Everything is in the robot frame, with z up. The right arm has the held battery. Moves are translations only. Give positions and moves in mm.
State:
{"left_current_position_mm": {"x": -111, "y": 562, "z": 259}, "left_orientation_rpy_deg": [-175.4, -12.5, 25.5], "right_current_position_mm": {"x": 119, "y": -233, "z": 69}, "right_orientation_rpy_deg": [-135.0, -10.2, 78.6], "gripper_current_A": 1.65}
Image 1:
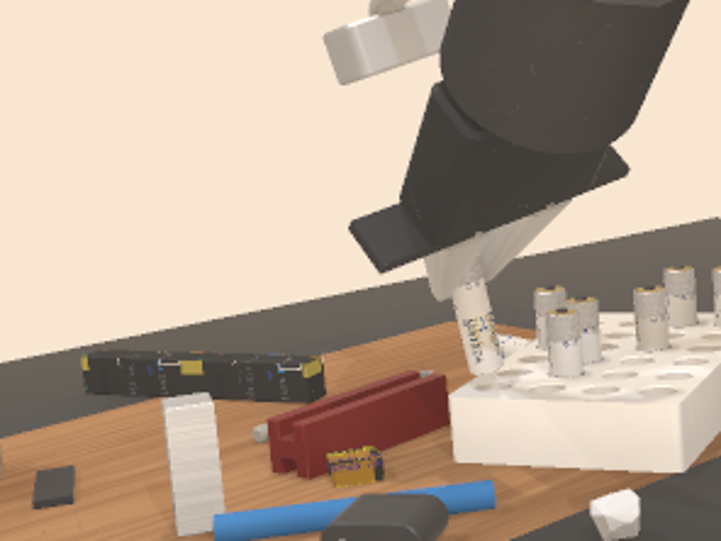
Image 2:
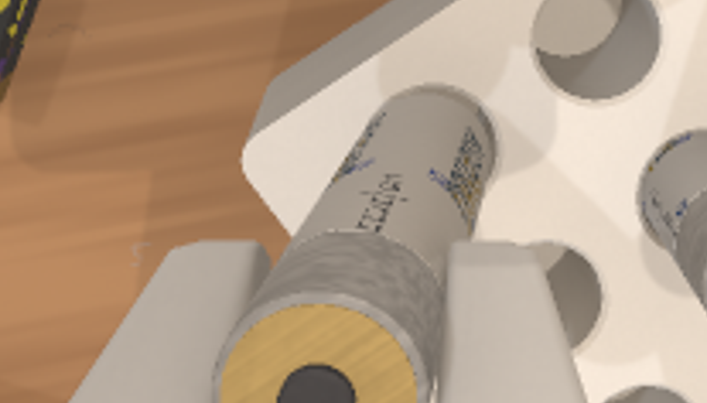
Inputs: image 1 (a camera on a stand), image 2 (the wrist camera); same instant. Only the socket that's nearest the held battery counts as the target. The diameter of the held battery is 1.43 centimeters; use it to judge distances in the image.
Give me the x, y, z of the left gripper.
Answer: {"x": -111, "y": 562, "z": 259}
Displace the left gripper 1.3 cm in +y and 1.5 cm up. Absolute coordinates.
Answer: {"x": -111, "y": 575, "z": 274}
